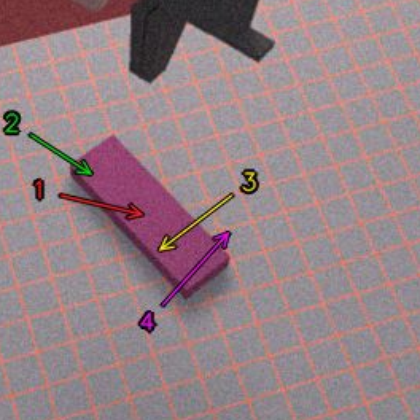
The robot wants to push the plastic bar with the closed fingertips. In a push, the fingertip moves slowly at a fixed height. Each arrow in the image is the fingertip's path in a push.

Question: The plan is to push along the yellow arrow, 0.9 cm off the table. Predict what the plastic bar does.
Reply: It slides, and turns clockwise by about 30° (seen from above).
